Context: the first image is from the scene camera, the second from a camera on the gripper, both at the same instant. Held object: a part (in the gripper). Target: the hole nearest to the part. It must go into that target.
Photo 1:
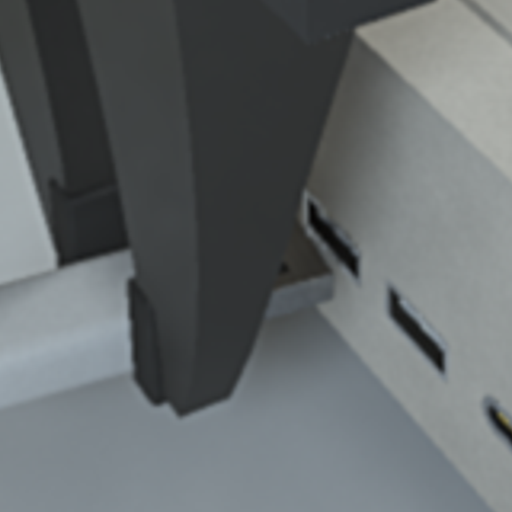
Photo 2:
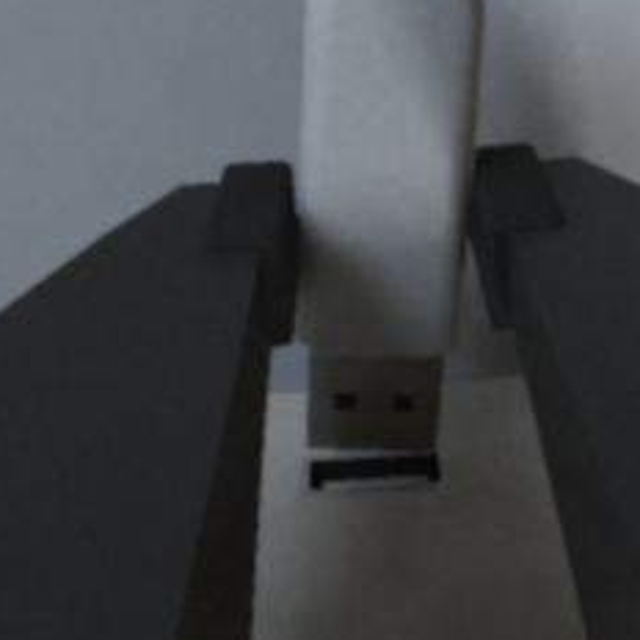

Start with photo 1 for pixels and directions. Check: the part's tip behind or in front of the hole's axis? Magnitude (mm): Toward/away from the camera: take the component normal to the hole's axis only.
behind, 1.3 mm

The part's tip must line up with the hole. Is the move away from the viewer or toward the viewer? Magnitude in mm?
toward, 1.3 mm

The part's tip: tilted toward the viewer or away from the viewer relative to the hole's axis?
toward

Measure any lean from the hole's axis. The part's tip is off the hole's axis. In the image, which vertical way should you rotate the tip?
Up

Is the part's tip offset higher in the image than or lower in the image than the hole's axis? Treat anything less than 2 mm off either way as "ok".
ok

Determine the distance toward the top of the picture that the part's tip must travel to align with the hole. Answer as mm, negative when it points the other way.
1.5

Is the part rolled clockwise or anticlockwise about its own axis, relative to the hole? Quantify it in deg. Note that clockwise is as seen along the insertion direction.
0°
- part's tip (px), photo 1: [315, 257]
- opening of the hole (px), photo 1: [332, 237]
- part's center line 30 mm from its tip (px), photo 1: [85, 322]
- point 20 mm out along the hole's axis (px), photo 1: [189, 291]
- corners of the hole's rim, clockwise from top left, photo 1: [307, 196], [358, 251], [358, 280], [307, 225]
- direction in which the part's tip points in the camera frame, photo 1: [0.93, -0.25, 0.27]
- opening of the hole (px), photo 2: [374, 471]
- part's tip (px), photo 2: [370, 438]
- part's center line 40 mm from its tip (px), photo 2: [393, 32]
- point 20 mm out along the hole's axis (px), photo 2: [357, 290]
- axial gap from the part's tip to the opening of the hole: 2.6 mm
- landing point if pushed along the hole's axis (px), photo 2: [372, 459]
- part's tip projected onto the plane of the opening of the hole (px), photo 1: [333, 250]
